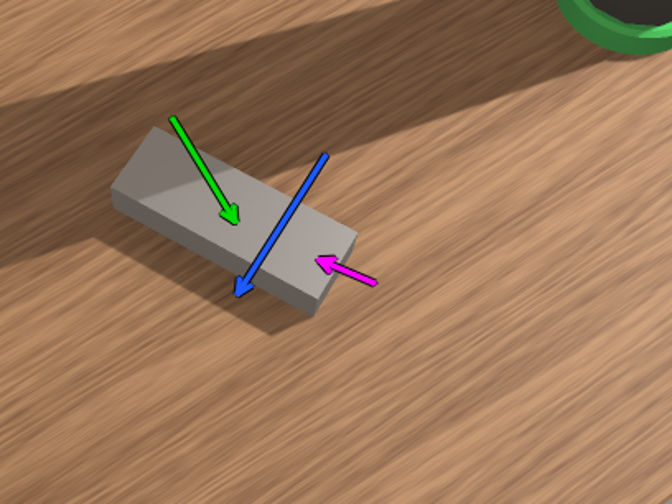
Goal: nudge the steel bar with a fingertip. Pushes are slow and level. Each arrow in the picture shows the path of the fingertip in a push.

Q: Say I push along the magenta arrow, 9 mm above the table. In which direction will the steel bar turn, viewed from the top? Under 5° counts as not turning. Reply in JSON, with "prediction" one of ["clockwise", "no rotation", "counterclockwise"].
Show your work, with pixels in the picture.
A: The push goes from (374, 283) to (319, 259).
In the picture, it goes mostly left.
The center of mass is at (232, 219).
The push's line passes through the center of mass.
Pushing left, through the center of mass, slides it with almost no turn.
Answer: {"prediction": "no rotation"}
